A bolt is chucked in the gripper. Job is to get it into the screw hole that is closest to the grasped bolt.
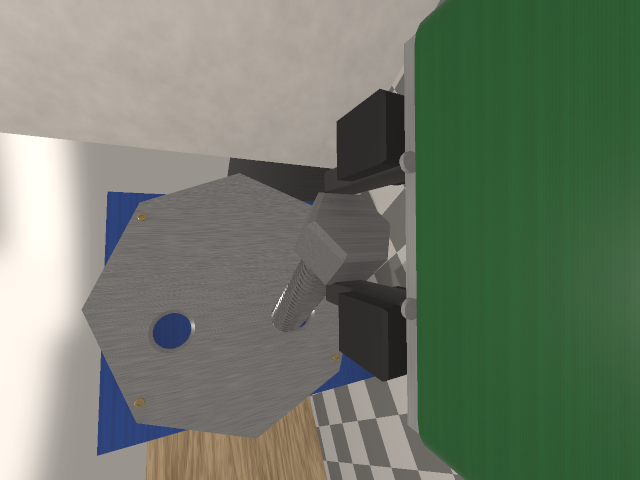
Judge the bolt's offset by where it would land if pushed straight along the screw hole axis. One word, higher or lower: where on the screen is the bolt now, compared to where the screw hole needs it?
lower
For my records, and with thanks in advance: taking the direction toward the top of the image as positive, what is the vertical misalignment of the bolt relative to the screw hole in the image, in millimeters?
-2.8 mm
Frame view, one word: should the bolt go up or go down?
up
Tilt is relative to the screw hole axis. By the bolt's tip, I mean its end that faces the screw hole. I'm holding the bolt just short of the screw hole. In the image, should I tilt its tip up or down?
Up
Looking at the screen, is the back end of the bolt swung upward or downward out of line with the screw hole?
upward
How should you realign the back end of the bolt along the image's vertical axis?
Tilt it down
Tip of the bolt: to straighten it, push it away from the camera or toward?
Toward
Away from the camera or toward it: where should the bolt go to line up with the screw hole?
Away from it
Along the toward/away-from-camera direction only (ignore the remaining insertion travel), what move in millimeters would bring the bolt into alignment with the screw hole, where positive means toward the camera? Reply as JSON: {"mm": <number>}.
{"mm": -17.9}
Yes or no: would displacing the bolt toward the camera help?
No
